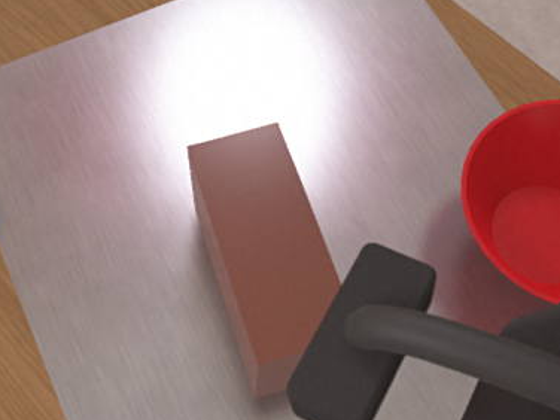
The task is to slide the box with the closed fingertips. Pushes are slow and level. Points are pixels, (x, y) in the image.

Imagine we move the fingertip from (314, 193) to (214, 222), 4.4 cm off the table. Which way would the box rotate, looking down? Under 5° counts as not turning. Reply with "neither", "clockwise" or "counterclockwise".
counterclockwise
